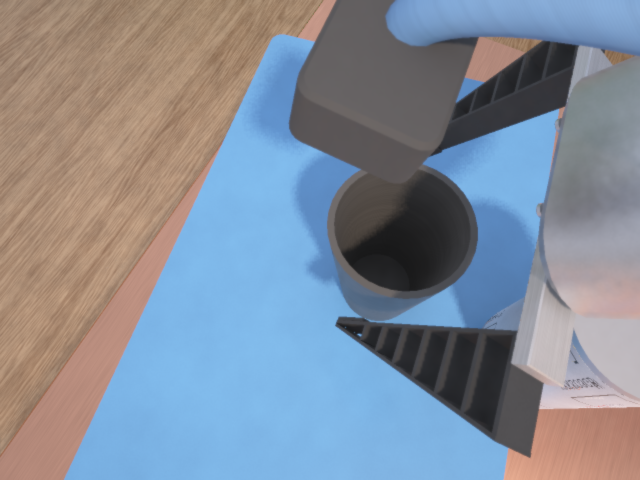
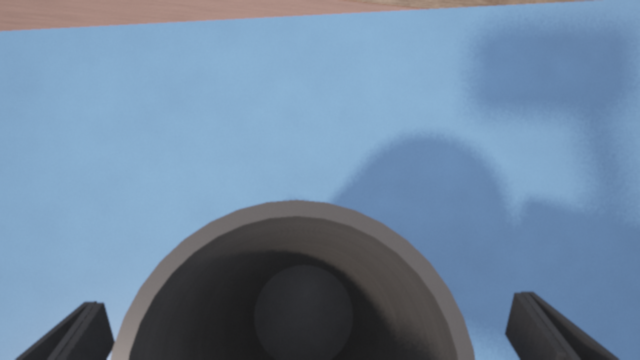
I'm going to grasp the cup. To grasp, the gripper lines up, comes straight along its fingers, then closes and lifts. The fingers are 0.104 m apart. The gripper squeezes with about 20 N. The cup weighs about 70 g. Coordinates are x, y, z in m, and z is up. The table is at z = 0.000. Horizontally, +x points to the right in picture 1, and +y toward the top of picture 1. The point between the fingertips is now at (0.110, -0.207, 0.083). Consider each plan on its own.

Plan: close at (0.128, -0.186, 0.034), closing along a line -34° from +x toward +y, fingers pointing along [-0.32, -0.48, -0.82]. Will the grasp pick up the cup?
No.

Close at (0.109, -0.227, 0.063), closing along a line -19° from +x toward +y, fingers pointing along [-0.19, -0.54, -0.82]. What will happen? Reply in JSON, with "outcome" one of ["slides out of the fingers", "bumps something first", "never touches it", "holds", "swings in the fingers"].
{"outcome": "holds"}

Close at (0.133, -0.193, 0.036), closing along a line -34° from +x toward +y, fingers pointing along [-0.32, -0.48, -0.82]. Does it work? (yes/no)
no

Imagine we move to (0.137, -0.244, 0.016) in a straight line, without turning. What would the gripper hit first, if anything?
The can

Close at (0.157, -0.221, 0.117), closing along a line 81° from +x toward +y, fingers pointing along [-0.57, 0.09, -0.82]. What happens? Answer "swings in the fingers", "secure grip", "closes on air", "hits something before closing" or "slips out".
closes on air

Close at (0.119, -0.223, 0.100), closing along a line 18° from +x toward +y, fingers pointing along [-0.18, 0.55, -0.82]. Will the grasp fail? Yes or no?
No

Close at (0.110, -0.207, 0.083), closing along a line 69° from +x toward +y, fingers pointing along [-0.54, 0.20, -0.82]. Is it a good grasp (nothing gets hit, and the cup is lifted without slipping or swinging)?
Yes.
